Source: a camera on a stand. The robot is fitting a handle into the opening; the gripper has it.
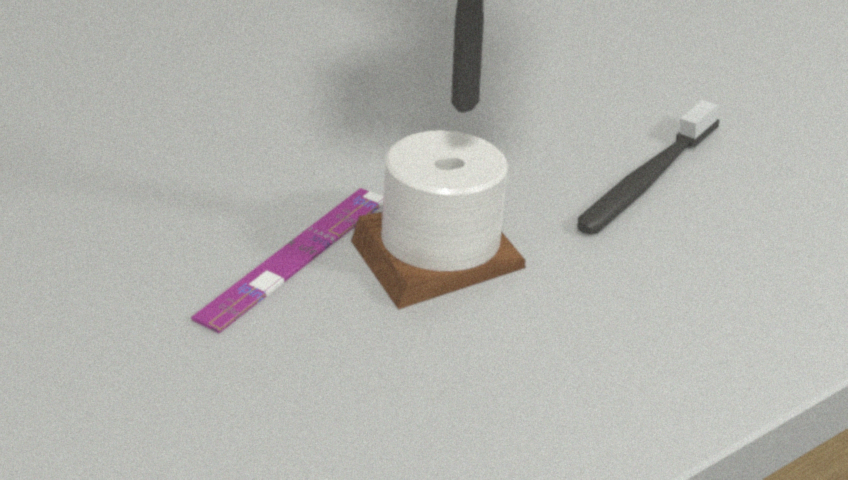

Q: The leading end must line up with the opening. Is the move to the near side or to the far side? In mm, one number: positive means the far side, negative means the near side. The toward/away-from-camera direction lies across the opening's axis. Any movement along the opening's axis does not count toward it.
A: -0.7

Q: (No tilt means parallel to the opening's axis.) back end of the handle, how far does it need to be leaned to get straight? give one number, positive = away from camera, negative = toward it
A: +5°

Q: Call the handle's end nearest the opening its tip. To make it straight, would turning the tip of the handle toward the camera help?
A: Yes

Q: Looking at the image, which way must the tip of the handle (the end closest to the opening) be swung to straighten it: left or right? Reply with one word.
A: left

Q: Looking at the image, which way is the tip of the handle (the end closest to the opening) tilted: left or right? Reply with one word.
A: right
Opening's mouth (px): (449, 163)
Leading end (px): (464, 108)
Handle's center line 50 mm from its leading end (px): (469, 8)
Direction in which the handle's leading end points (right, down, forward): [-0.03, 0.79, 0.62]
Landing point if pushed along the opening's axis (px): (460, 163)
